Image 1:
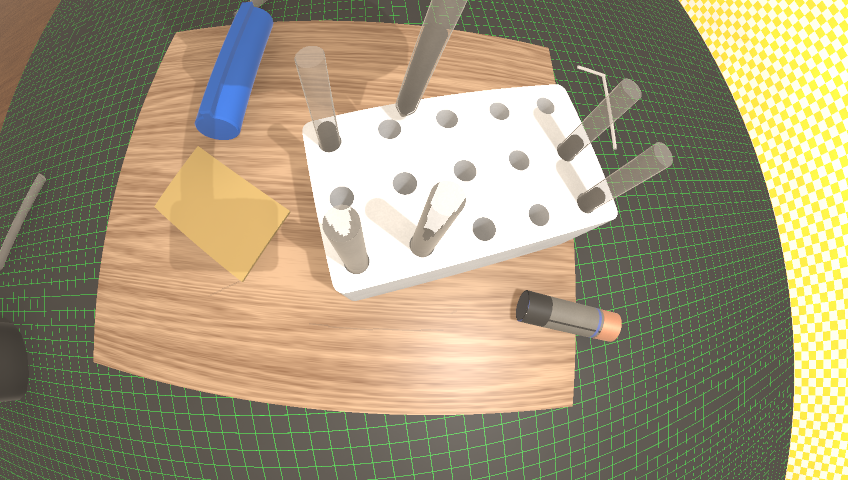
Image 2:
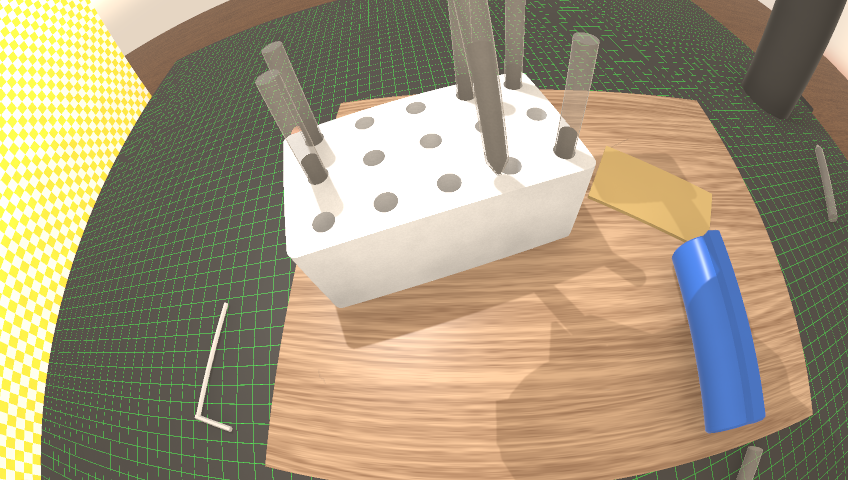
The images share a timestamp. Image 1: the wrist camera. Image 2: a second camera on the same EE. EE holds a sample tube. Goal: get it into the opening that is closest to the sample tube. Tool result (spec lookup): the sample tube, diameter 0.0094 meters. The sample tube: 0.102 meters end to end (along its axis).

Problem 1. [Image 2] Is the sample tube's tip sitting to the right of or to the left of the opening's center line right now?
Left
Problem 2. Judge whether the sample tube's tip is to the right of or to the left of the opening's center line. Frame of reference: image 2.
Left
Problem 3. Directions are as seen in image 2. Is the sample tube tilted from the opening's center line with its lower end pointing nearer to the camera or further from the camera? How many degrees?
Nearer, 2°
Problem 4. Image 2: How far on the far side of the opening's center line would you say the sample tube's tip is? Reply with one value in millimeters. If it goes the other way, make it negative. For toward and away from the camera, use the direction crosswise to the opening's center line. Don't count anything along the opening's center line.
-7
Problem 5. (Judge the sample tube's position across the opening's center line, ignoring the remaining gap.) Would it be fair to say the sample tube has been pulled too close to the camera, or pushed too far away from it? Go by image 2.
pulled
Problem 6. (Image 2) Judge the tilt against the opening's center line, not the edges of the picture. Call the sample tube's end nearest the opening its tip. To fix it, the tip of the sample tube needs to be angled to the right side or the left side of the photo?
It needs to be angled to the left side.
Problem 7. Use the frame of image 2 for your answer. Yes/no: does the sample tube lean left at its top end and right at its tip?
yes
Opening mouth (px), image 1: x=389, y=129
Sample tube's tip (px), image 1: x=402, y=114
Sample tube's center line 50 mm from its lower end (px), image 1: x=430, y=45
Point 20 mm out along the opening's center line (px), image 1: x=391, y=104
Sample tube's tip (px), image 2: x=498, y=173
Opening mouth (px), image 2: x=509, y=165
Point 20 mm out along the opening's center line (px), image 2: x=512, y=130
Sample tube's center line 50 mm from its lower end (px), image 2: x=482, y=66
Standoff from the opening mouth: 2 mm
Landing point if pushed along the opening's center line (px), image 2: x=498, y=177
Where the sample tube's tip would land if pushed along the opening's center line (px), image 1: x=402, y=117
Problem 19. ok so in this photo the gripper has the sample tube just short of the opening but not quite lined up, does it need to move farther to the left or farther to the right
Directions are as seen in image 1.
farther to the left
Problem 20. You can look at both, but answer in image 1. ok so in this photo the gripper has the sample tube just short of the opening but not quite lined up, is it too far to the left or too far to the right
too far to the right
